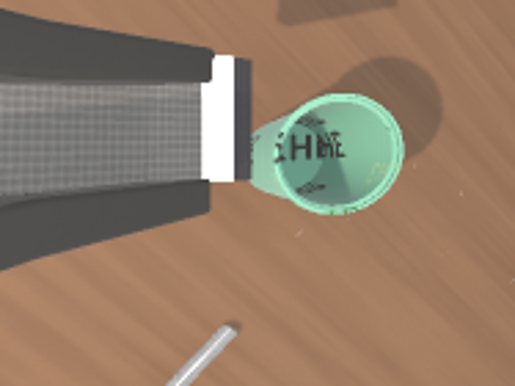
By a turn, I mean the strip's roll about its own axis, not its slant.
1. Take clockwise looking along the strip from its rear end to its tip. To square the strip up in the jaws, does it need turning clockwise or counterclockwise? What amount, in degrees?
3° clockwise

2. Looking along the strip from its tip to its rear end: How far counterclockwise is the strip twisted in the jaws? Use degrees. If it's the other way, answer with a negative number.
-3
